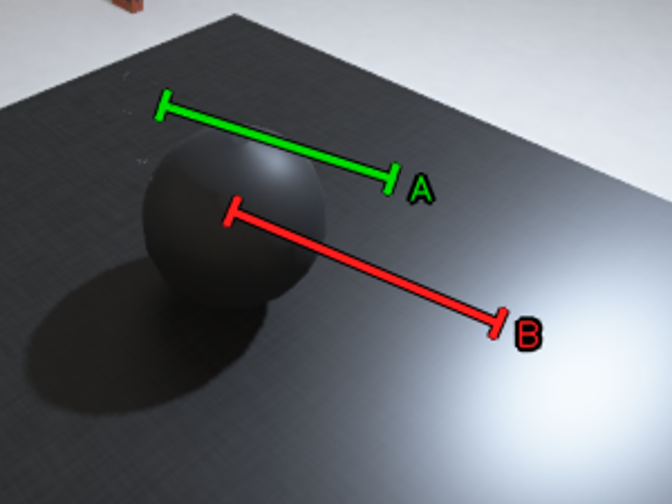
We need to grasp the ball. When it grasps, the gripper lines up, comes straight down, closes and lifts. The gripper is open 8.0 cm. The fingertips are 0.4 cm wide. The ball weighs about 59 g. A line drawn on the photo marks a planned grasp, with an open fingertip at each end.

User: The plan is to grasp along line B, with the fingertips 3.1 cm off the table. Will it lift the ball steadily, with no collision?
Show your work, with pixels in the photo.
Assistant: Open fingertips: (232, 211) and (498, 323)
Way in: a finger hits the ball at (233, 142).
Answer: No.
